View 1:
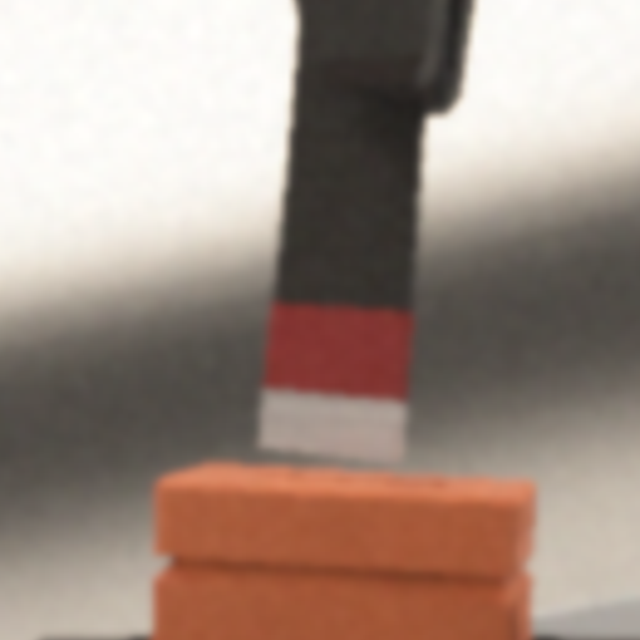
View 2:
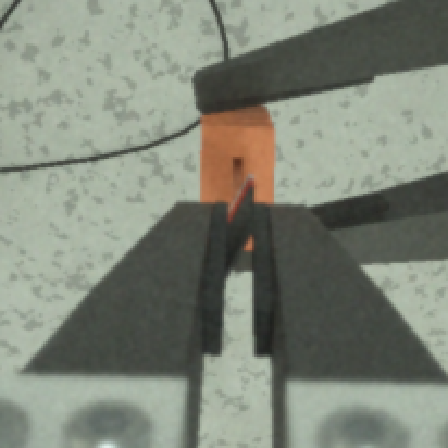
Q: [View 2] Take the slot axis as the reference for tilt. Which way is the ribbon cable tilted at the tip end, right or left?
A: Right

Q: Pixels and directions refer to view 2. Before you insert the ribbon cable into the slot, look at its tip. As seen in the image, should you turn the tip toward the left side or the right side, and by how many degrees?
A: The left side, 2 degrees

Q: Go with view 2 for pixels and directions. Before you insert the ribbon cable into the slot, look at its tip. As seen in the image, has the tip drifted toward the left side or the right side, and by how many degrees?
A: The right side, 2 degrees

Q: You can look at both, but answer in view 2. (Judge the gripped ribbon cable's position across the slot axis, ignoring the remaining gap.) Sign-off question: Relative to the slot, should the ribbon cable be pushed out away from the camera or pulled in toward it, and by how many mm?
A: In toward the camera, 1.6 mm

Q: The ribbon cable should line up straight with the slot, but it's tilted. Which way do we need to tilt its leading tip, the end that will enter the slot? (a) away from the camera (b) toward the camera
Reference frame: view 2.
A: b

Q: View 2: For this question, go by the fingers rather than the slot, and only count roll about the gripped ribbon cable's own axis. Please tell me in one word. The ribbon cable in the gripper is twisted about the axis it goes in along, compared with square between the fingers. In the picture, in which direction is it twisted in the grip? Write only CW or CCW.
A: CW

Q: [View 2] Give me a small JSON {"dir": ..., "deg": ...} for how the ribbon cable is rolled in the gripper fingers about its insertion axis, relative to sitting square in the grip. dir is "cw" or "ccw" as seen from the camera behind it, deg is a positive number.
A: {"dir": "cw", "deg": 27}

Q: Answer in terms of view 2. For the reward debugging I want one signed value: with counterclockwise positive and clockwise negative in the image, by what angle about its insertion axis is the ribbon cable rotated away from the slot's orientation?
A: -28°

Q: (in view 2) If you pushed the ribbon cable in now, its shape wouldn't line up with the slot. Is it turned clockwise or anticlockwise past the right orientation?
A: It's turned clockwise past it.

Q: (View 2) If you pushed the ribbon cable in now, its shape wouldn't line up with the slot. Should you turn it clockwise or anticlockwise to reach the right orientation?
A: Turn it anticlockwise.
